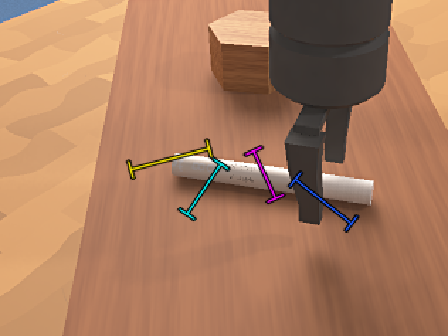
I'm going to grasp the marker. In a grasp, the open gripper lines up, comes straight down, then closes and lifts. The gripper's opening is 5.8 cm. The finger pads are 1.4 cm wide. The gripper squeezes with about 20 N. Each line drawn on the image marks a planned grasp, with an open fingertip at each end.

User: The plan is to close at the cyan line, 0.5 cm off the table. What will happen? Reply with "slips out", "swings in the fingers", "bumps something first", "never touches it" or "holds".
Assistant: holds
